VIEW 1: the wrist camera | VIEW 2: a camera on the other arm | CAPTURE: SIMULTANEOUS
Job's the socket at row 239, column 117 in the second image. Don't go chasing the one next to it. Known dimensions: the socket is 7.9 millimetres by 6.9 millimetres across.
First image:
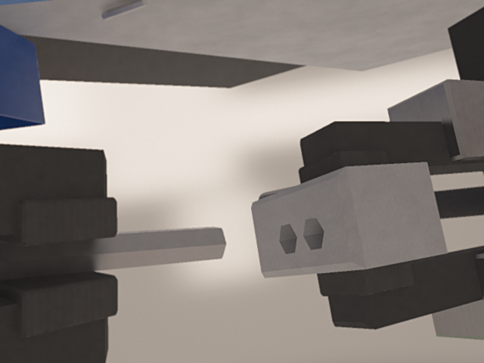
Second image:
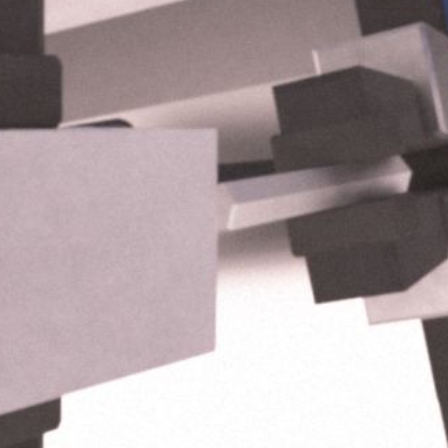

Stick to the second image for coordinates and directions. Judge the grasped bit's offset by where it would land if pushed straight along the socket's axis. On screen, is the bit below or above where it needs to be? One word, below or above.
above
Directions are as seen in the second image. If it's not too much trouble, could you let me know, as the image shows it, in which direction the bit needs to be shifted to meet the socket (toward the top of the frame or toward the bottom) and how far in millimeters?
Toward the bottom of the frame, 2.1 mm
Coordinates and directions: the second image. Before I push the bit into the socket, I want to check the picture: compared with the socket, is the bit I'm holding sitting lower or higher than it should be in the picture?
higher
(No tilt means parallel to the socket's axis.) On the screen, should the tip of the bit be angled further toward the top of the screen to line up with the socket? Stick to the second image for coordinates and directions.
Yes
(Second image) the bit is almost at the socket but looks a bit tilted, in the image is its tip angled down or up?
its tip is angled down.
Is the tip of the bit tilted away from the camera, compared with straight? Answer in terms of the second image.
No
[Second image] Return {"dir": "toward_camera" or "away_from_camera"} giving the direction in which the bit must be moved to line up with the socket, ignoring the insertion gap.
{"dir": "toward_camera"}
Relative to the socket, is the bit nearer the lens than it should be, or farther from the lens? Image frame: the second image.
Farther
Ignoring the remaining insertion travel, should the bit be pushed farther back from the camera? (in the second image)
No.
